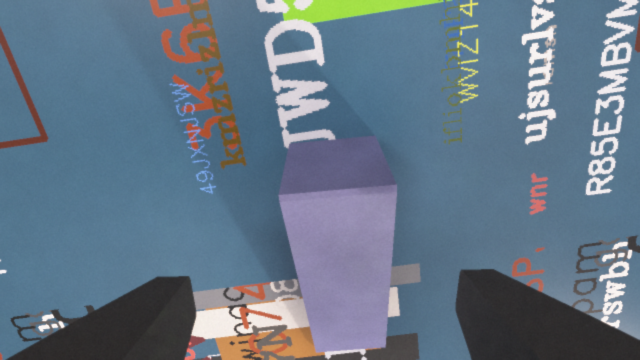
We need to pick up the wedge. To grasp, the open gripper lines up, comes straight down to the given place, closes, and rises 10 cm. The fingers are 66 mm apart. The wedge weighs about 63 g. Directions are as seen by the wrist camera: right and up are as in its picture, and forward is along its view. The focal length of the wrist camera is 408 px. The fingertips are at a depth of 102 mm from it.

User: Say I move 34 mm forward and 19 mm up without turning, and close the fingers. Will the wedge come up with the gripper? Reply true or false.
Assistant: true

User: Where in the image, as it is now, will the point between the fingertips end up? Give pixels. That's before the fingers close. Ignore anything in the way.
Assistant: (324, 205)

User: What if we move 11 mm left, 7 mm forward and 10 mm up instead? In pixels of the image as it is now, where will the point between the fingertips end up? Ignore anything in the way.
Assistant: (285, 247)
